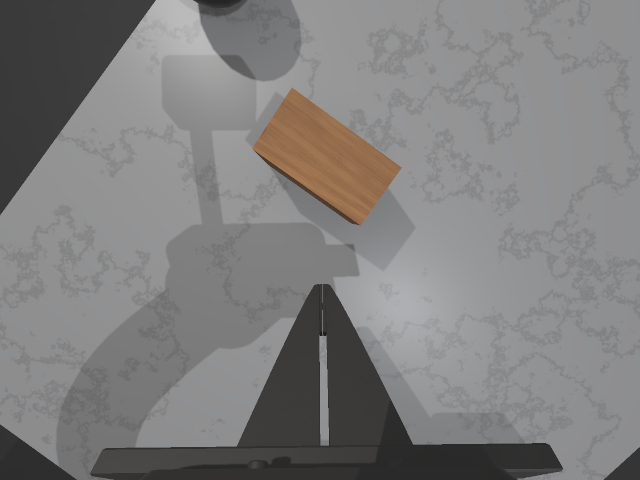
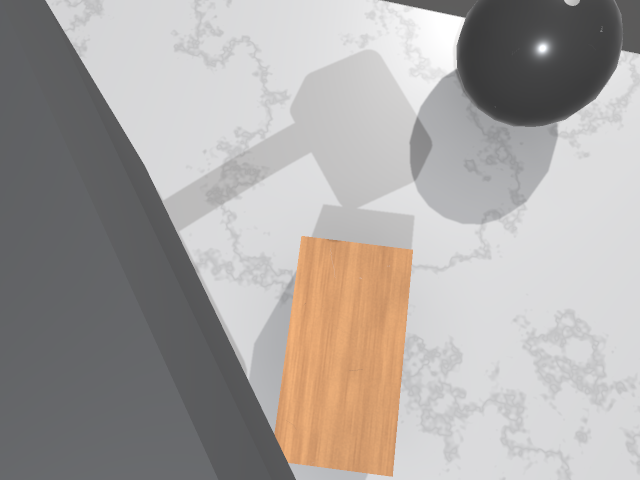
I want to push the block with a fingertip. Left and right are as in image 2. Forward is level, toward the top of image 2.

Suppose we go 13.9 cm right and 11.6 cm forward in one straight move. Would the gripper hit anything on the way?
No
